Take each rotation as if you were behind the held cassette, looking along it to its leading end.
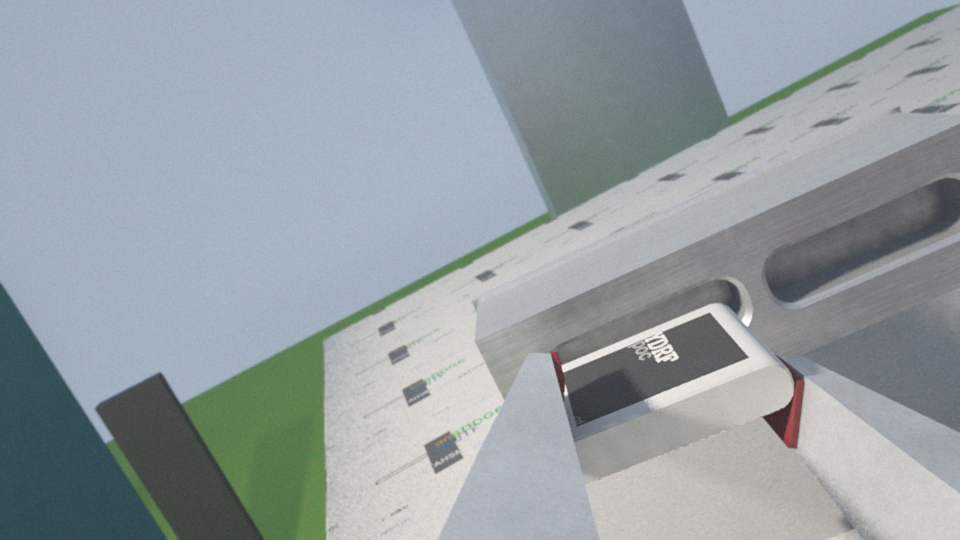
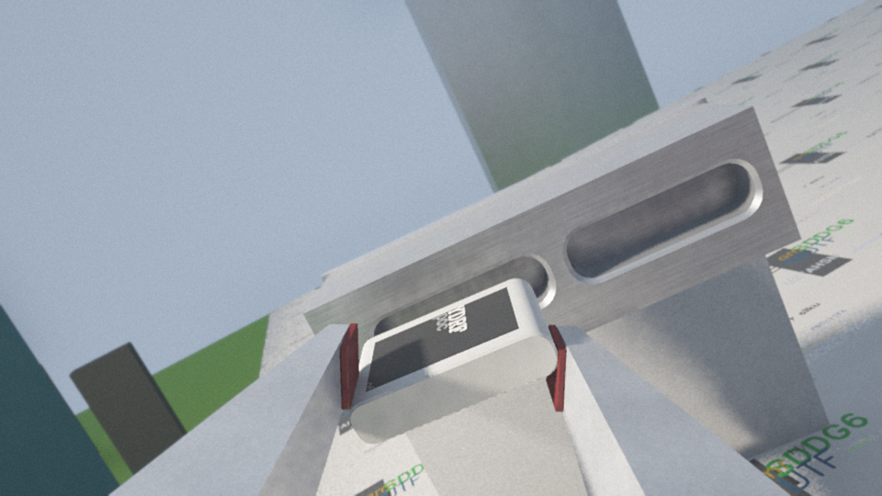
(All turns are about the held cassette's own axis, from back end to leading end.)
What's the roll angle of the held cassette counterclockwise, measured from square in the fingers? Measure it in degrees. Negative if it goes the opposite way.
24
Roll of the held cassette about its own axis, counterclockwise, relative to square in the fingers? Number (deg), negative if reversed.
24
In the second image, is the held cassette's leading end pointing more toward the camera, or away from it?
away
